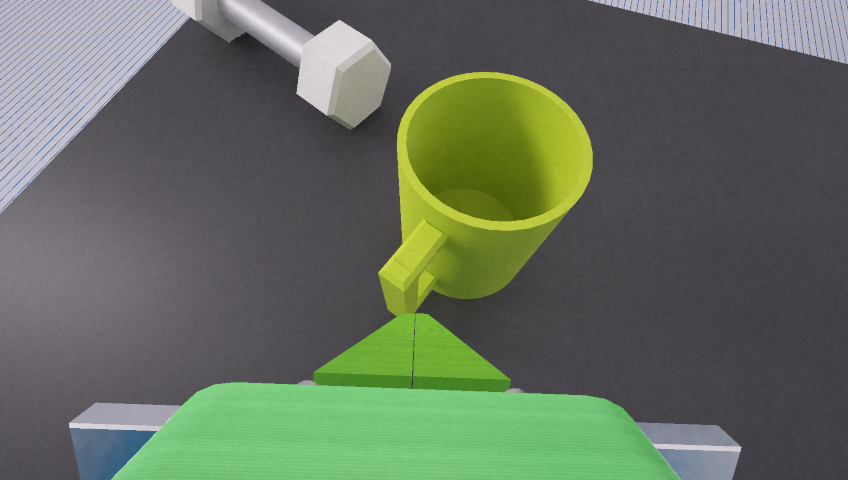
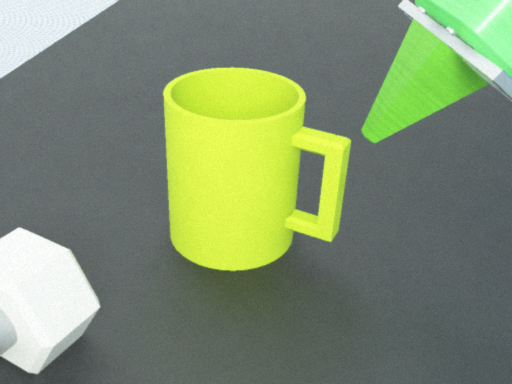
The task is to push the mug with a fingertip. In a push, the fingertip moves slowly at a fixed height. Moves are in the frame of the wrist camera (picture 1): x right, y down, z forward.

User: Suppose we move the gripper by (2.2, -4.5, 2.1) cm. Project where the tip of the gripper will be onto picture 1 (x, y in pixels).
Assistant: (469, 199)

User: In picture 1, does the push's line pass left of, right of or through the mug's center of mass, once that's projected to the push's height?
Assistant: Through it

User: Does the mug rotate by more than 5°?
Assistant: No.

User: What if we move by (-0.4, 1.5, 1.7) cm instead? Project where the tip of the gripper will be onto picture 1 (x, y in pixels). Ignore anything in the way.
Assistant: (406, 350)

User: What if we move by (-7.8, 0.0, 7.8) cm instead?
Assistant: (279, 289)

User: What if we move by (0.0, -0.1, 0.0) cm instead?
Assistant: (415, 316)

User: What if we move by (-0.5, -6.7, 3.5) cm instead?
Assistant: (405, 152)

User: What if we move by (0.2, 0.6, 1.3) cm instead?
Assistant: (420, 330)

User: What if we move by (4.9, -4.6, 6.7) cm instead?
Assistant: (509, 206)

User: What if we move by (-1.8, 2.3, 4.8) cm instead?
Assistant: (379, 347)

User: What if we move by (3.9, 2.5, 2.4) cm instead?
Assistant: (511, 367)
